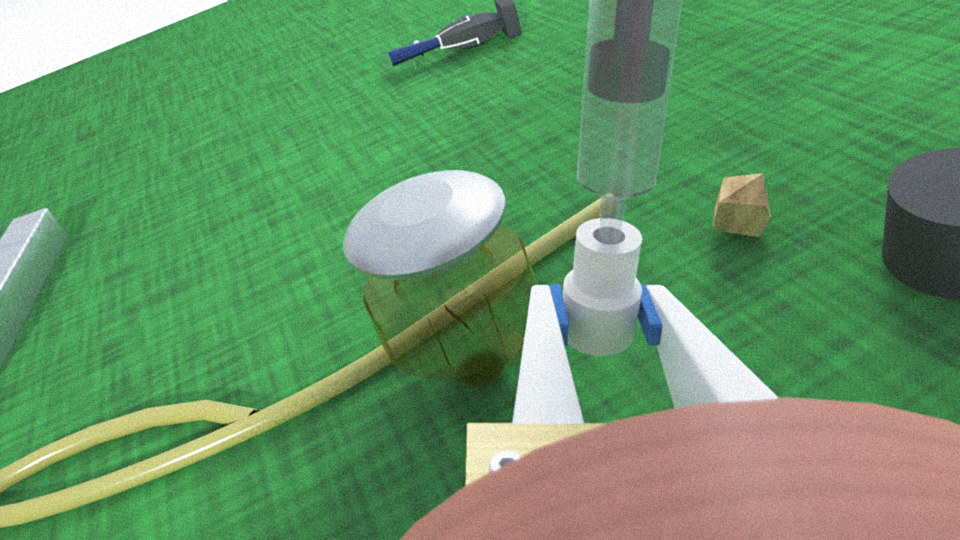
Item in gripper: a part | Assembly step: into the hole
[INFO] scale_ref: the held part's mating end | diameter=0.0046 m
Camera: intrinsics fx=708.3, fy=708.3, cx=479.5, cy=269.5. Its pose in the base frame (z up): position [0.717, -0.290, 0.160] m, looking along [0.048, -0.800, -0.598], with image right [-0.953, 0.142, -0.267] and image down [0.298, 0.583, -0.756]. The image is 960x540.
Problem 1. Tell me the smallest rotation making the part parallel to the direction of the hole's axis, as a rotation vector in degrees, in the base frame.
[-1, -1, 0]
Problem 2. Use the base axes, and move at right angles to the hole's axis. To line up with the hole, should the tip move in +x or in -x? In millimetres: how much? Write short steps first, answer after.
Move right ≈ -0.2 mm, along [-0.90, 0.35, -0.25]
Move away from the camera ≈ 1.1 mm, along [-0.34, -0.94, -0.09]
x: -0.2 × -0.9 + 1.1 × -0.34 = -0.2 mm
Answer: -x, 0.2 mm
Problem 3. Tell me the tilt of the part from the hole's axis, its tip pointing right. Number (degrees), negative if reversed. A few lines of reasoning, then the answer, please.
Tip at (609, 238)
30 mm back along its center line: (627, 74)
If it were straight, that would be at (630, 75)
The difference has a component of 3.3 px left
At about 6.58 px/mm, that's 3.3 / 6.58 = 0.5 mm
Its tail end leans asin(0.5 / 30) = 1° that way, so its tip points right
Answer: 1
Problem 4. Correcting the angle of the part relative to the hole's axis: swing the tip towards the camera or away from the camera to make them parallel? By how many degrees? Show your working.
Tip at (609, 238)
30 mm back along its center line: (627, 74)
If it were straight, that would be at (630, 75)
The difference has a component of 0.5 px away from the camera
At about 2.34 px/mm, that's 0.5 / 2.34 = 0.2 mm
Its tail end leans asin(0.2 / 30) = 0° that way
Answer: 0 deg
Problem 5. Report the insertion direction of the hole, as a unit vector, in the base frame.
[0.27, 0.00, -0.96]
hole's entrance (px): (609, 235)
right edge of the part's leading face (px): (619, 239)
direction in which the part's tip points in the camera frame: [0.01, 0.81, 0.58]
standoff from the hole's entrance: 0.2 mm
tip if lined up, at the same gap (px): (609, 234)
